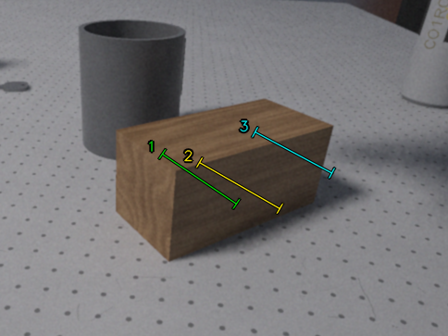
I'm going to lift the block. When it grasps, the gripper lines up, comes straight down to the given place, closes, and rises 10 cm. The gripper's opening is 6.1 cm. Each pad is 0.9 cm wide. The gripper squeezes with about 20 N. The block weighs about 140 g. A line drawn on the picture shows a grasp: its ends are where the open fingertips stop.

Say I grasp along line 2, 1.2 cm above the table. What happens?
It's held firmly, and lifts cleanly.
